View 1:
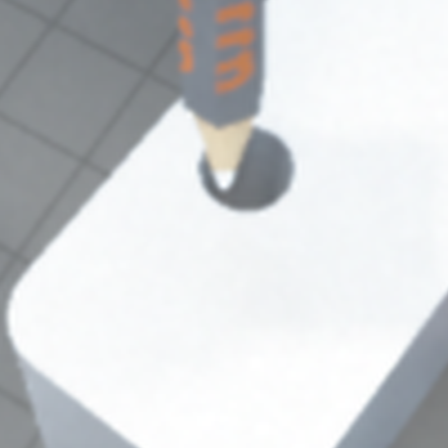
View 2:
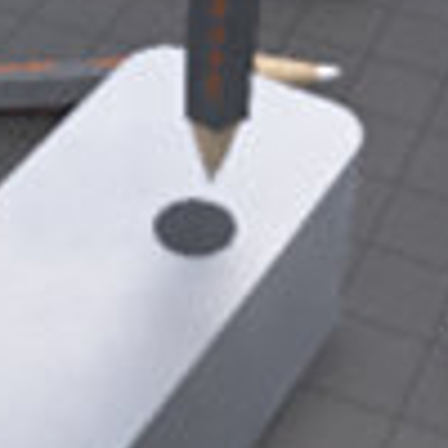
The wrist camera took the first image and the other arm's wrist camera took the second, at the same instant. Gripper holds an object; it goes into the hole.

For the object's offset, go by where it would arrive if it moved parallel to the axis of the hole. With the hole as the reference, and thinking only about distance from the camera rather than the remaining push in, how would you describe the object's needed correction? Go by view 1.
Further from the camera

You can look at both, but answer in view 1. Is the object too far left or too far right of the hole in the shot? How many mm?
Left, 2.5 mm

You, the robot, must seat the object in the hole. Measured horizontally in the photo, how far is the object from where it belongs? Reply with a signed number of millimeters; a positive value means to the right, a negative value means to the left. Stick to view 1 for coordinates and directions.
-2.5 mm

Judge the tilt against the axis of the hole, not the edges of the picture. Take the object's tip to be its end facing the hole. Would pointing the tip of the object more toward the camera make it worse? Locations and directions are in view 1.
Yes

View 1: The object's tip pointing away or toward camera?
toward

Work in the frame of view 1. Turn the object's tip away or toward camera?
away
